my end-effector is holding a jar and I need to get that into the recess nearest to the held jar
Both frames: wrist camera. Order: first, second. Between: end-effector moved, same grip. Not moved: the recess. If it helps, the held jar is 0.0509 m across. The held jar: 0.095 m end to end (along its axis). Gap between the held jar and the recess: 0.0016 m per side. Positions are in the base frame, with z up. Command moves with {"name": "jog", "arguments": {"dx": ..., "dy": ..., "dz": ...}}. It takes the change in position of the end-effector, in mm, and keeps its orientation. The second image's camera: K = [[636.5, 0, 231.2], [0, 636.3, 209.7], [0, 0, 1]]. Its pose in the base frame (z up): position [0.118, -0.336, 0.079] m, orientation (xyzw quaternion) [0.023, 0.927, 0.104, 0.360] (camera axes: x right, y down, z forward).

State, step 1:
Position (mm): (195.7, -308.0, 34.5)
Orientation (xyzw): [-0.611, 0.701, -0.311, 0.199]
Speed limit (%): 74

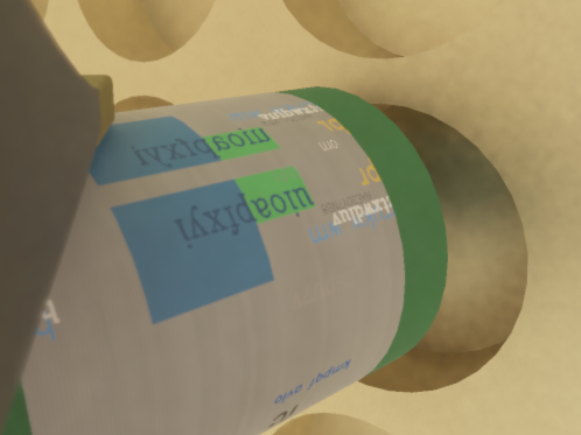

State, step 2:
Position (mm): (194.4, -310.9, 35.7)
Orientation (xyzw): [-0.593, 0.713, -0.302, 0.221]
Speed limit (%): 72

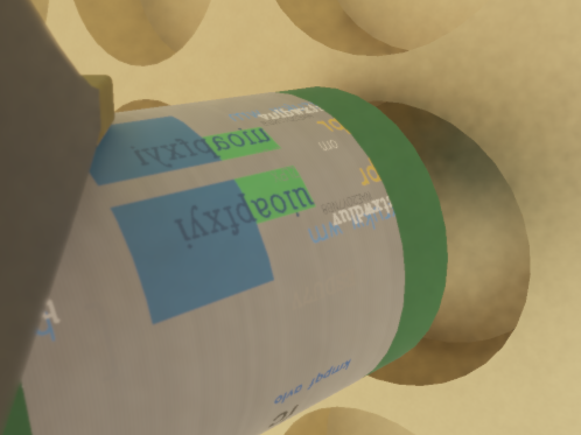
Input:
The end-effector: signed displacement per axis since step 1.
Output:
(-1.3, -2.9, 1.2)

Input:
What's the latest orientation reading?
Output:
[-0.593, 0.713, -0.302, 0.221]
